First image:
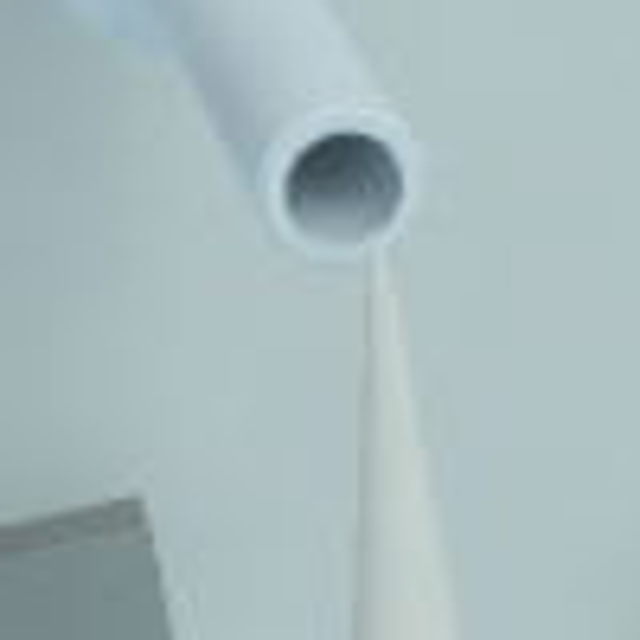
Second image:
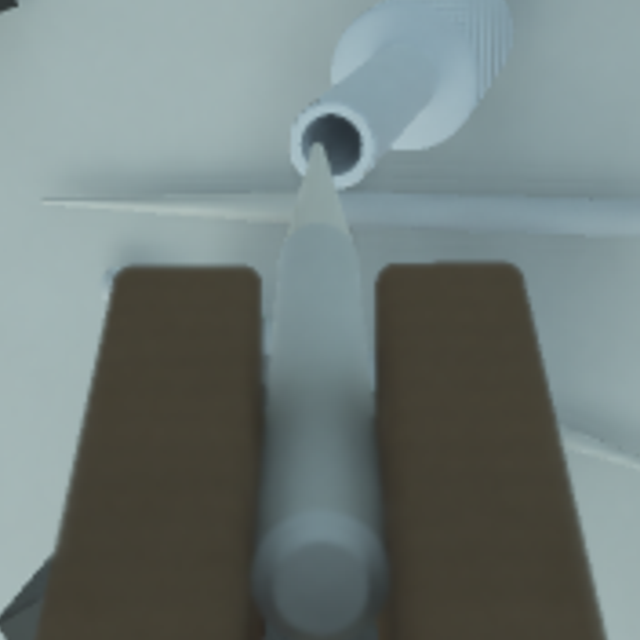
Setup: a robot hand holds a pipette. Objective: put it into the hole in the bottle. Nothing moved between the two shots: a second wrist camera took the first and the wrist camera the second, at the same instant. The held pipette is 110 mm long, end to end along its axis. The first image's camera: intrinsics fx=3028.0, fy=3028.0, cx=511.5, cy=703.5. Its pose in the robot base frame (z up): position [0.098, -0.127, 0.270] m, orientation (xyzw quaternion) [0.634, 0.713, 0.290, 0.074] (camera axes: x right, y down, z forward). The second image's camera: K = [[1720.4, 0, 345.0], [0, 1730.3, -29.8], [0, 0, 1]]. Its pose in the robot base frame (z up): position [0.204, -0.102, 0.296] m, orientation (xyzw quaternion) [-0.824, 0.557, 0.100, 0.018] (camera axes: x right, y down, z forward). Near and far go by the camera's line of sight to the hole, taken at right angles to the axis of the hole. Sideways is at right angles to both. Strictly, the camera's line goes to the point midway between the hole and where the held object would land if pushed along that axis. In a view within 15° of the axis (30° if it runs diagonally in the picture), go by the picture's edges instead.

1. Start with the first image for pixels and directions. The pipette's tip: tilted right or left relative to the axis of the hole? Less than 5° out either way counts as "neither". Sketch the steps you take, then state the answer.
Tip at [378, 258]
30 mm back along its center line: [397, 534]
If it were straight, that would be at [519, 499]
The difference has a component of 122.9 px left
At about 20.83 px/mm, that's 122.9 / 20.83 = 5.9 mm
Its tail end leans asin(5.9 / 30) = 11° that way, so its tip points right
So: right
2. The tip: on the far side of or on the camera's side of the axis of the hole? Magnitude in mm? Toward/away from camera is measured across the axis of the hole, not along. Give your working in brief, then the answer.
The first image: tip at [378, 258], hole at [344, 189]
The second image: tip at [317, 147], hole at [331, 145]
Let g be the gap along the axis, d the offset away from the first image's camera, and s the offset to the right in the first image
s ≈ -0.3 mm
In the first image it looks 4.2 mm out along the axis: 0.42 g + 0.91 d = 4.2
In the second image it looks 1.3 mm out along the axis: 0.26 g - 0.45 d + 0.85 s = 1.3
Solving: g = 7.8 mm, d = 1.0 mm
So: far side, 1.0 mm
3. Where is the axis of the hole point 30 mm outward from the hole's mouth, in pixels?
[474, 410]
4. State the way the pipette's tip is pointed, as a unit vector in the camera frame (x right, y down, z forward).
[-0.07, -0.56, 0.82]
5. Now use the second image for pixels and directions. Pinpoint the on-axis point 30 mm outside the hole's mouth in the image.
[270, 202]
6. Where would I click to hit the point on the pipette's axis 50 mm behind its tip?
[318, 259]
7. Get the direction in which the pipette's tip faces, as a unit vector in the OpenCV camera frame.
[-0.02, -0.07, 1.00]
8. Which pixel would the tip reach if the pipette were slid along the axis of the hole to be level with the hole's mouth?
[331, 135]
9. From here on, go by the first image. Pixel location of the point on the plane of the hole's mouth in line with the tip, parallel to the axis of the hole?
[348, 207]
